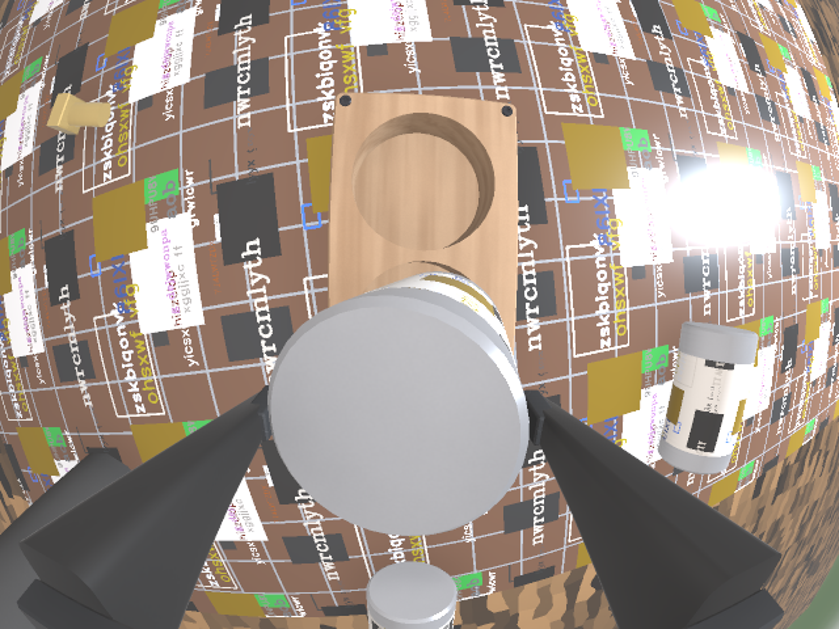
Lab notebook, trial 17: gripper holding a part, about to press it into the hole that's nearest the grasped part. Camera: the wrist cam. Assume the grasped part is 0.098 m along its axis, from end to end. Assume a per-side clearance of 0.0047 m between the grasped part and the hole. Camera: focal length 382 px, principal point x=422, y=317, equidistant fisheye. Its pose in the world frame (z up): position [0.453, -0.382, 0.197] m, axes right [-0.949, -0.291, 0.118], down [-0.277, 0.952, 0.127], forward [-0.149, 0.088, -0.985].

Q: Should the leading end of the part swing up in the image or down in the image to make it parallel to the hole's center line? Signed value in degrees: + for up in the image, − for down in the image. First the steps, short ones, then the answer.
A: Leading end at x=437, y=336
50 mm back along its center line: x=421, y=370
If it were straight, that would be at x=461, y=363
The difference has a component of 6.3 px down in the image
At about 2.95 px/mm, that's 6.3 / 2.95 = 2.1 mm
Its tail end leans asin(2.1 / 50) = 2° that way, so its leading end points up in the image
So: -2
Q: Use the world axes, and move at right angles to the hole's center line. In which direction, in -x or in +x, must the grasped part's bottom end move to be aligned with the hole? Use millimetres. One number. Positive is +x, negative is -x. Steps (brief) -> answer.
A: Move right ≈ -6.0 mm, along [-0.96, -0.29, 0.00]
Move down in the image ≈ 0.1 mm, along [-0.29, 0.96, 0.00]
x: -6.0 × -0.96 + 0.1 × -0.29 = 5.7 mm
So: 5.7
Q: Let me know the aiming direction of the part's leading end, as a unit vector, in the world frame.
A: [-0.24, -0.12, -0.96]
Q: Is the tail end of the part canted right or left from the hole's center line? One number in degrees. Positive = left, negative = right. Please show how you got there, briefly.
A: Leading end at x=437, y=336
50 mm back along its center line: x=421, y=370
If it were straight, that would be at x=461, y=363
The difference has a component of 39.5 px left
At about 3.02 px/mm, that's 39.5 / 3.02 = 13.1 mm
Its tail end leans asin(13.1 / 50) = 15° that way, so its leading end points right
So: 15
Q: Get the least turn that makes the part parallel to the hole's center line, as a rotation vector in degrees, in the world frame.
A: [7, -14, 0]
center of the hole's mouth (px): x=422, y=334
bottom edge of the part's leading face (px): x=437, y=393
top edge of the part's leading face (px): x=437, y=275
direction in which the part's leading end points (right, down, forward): [0.15, -0.17, 0.97]
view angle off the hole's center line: 12°
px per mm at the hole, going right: 2.1
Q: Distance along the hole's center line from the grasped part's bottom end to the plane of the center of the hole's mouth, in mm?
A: Can't tell exactly from nearly end-on: about 5 to 24 mm. A side view would settle it.
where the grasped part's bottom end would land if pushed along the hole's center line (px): x=434, y=333
